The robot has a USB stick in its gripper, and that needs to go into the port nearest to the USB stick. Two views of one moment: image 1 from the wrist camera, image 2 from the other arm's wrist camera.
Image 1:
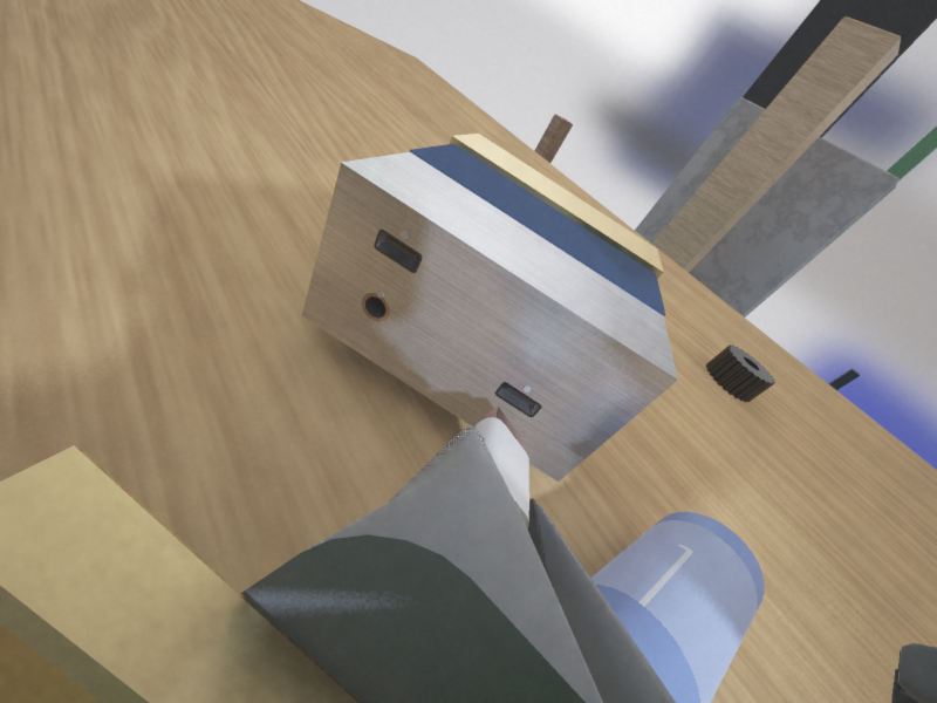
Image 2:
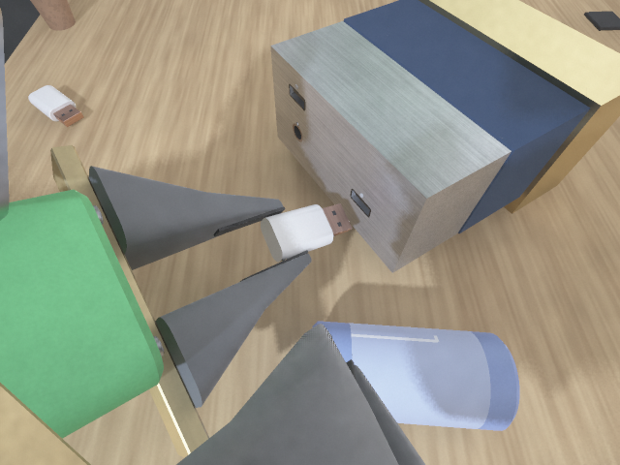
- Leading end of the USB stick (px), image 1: (504, 426)
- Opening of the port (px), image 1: (518, 399)
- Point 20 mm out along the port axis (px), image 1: (501, 445)
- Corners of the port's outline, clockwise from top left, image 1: (504, 383), (539, 406), (531, 415), (496, 393)
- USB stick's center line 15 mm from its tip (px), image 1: (500, 451)
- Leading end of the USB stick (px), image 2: (343, 217)
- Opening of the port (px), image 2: (360, 203)
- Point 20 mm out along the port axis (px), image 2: (321, 223)
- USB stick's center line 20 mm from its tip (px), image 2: (307, 228)
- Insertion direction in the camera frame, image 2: [0.85, -0.45, 0.28]
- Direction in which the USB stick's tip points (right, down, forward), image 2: [0.80, -0.26, 0.55]
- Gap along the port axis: 8.1 mm
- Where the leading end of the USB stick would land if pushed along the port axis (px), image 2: (359, 209)
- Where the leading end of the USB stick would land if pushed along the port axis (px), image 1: (510, 409)
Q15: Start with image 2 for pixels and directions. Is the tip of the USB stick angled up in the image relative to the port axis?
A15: No
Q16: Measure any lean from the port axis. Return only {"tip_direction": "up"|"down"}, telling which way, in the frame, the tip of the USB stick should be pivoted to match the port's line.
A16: {"tip_direction": "up"}
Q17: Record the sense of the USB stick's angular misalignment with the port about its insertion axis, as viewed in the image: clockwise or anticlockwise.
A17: clockwise
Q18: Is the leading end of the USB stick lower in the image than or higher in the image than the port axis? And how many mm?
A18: Lower, 2.3 mm
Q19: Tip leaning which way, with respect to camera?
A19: Away from the camera.
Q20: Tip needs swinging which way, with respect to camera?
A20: Toward the camera.
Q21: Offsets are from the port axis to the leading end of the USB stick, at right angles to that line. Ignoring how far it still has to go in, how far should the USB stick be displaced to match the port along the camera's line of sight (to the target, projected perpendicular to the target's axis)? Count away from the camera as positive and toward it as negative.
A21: -4.1 mm
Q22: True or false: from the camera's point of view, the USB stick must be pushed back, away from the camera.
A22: False
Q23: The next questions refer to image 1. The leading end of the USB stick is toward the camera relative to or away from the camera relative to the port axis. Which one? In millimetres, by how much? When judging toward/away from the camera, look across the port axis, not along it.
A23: Away, 4.5 mm
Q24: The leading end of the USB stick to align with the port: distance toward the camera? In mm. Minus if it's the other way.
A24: 4.5
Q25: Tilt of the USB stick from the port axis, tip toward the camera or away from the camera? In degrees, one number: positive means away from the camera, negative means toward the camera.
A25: 18.3
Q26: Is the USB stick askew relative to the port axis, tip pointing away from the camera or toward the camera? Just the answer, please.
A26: Away
